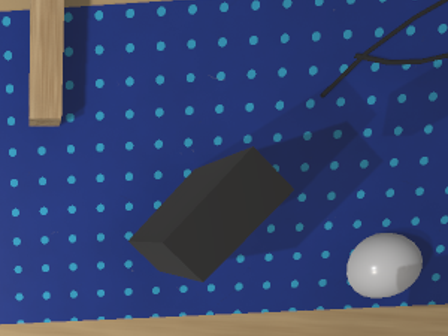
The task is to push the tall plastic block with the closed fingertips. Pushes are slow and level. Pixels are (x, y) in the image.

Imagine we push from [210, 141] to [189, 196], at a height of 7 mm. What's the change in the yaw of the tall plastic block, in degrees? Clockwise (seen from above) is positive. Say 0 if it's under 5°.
0
